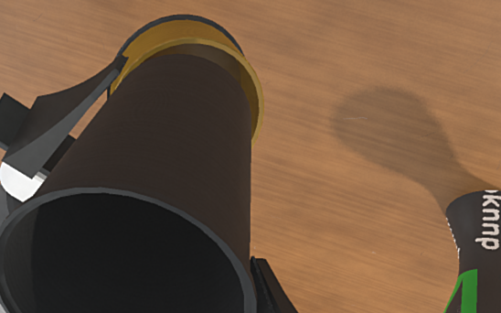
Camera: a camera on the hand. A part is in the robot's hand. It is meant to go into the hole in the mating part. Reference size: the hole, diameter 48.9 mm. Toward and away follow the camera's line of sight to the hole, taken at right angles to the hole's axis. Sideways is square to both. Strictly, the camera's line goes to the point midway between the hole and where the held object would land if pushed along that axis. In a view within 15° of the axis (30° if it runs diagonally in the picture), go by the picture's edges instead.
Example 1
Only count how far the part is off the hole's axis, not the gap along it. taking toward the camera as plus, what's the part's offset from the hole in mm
+3.4 mm
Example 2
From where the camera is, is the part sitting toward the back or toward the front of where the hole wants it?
front
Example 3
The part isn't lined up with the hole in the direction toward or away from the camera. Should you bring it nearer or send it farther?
Farther
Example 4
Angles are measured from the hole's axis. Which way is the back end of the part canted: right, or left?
It's canted left.
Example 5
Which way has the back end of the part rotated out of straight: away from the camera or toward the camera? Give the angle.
Away from the camera, 4°
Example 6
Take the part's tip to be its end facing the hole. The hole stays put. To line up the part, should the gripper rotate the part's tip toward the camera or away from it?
Rotate the tip 4° away from the camera.
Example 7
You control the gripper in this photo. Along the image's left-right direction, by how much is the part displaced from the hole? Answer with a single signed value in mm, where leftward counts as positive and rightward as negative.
+2.8 mm
